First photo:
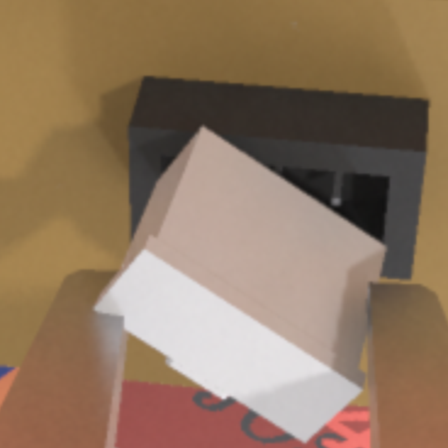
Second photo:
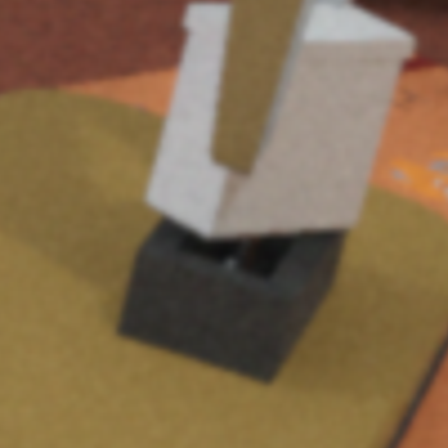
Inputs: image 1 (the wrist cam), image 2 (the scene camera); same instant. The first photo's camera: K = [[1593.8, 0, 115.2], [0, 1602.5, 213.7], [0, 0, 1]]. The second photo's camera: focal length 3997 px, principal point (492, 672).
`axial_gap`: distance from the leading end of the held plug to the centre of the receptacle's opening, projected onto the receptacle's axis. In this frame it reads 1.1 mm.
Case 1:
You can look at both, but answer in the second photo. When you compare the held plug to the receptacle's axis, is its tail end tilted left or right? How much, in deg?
0 degrees
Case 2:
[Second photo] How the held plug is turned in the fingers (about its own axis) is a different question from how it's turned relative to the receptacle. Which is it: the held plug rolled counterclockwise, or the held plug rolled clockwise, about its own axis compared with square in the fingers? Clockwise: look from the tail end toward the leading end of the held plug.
Clockwise
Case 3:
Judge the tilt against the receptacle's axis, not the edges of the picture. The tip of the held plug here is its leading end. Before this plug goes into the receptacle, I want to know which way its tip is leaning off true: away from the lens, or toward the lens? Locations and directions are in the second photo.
Toward the lens
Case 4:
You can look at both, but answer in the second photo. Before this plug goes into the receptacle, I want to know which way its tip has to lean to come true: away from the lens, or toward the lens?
Away from the lens
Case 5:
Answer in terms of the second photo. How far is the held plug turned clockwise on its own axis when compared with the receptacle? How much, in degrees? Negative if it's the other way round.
31
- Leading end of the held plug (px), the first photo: (271, 212)
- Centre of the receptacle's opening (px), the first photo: (272, 204)
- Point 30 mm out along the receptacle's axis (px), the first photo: (234, 427)
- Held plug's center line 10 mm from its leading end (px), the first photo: (249, 278)
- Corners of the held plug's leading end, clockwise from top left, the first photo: (203, 124), (386, 245), (335, 295), (157, 180)
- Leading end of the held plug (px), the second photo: (251, 216)
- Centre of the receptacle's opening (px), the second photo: (249, 227)
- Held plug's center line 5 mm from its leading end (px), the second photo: (265, 167)
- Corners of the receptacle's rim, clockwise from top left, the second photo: (230, 176), (319, 205), (269, 280), (175, 249)
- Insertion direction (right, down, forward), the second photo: [-0.27, 0.85, 0.46]
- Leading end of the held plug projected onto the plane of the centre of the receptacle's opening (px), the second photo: (248, 227)
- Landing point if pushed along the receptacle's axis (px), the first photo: (272, 205)
